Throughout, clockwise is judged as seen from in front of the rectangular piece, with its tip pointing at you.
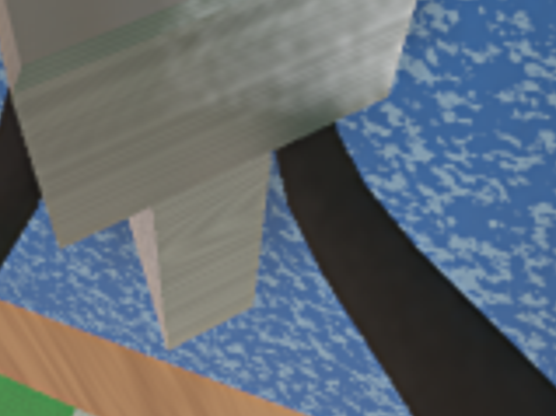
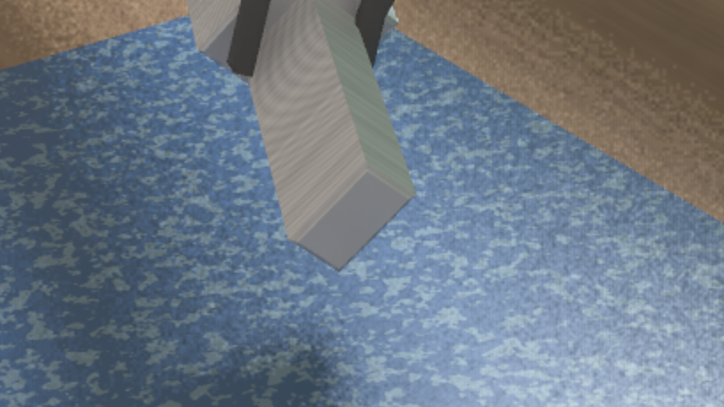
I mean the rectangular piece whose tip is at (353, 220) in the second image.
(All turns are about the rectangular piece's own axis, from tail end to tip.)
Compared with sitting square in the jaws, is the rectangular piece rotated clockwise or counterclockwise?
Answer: Clockwise
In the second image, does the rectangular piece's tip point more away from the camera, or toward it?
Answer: Toward
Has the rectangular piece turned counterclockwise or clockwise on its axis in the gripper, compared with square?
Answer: Clockwise
